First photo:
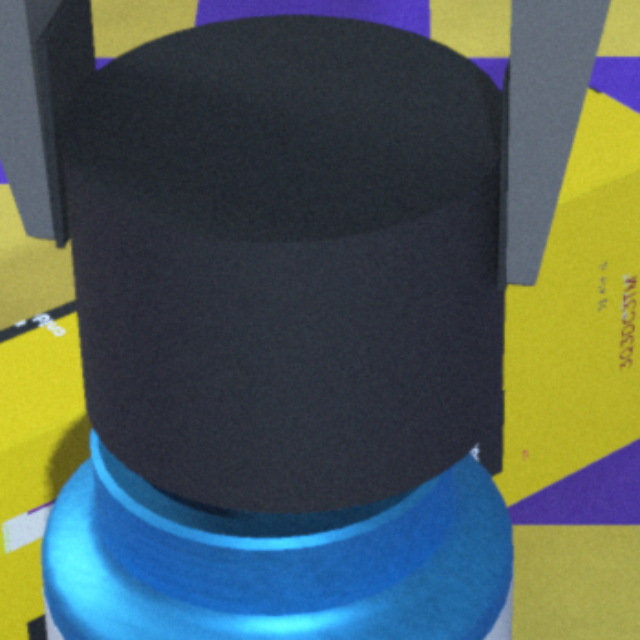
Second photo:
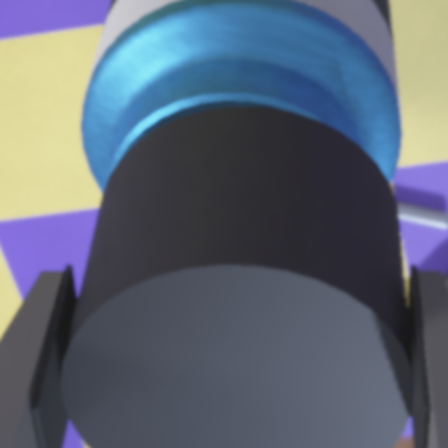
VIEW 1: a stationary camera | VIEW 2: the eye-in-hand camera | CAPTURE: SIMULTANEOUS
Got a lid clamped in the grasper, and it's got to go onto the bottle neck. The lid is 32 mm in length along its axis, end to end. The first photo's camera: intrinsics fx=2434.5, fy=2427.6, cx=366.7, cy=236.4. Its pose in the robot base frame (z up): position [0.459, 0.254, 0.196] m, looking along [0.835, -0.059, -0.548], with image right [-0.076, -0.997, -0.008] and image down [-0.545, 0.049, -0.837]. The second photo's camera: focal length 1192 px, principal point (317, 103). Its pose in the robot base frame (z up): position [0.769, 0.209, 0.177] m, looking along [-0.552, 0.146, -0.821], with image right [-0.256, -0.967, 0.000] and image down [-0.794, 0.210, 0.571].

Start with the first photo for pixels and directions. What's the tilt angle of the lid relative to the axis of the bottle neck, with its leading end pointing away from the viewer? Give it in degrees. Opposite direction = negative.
0
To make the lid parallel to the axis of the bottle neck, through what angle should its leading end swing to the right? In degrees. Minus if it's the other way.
0
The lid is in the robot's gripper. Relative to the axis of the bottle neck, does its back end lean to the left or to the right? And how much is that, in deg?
0°
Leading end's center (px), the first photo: (294, 381)
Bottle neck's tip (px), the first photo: (273, 424)
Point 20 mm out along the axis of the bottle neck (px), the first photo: (267, 267)
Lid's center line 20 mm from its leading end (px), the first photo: (289, 220)
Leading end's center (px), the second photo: (250, 228)
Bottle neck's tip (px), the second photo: (236, 203)
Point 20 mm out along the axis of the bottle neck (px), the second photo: (228, 297)
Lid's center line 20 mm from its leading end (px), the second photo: (242, 328)
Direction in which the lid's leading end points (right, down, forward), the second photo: [0.00, -0.57, 0.82]
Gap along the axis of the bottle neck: 5.8 mm
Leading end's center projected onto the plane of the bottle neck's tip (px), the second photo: (251, 202)
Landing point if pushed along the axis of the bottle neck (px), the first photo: (295, 426)
